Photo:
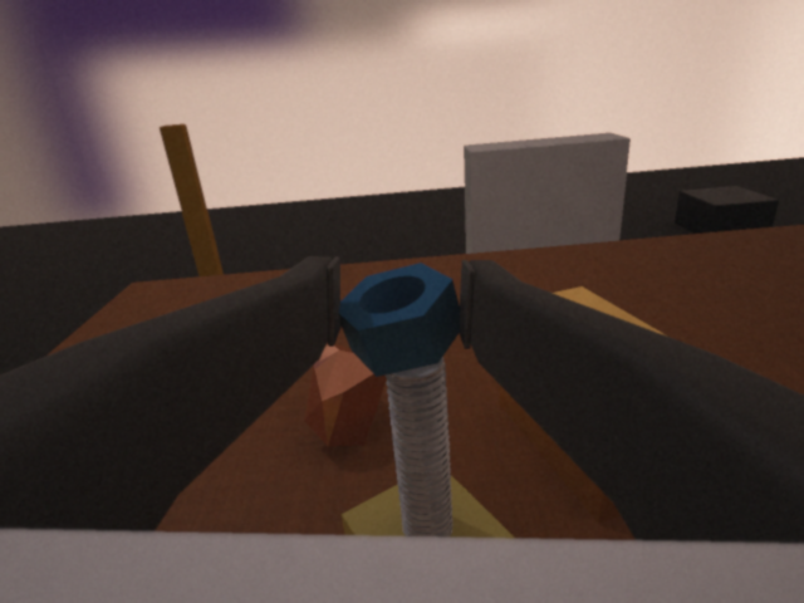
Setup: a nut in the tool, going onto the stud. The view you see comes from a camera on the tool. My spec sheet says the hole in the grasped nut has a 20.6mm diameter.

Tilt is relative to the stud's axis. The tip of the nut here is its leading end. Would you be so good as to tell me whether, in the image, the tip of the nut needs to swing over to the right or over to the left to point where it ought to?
It needs to swing 11° over to the left.
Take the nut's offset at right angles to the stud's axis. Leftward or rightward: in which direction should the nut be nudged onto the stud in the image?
Rightward
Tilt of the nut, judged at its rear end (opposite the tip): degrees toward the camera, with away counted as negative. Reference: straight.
5°
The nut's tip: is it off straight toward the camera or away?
Away, by 5°.
